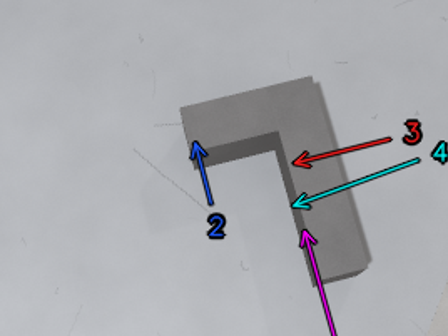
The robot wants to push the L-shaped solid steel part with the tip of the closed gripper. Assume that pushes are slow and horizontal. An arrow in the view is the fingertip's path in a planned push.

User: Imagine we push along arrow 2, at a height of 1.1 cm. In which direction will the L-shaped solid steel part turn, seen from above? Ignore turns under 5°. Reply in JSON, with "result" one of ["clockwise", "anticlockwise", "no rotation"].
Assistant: {"result": "clockwise"}
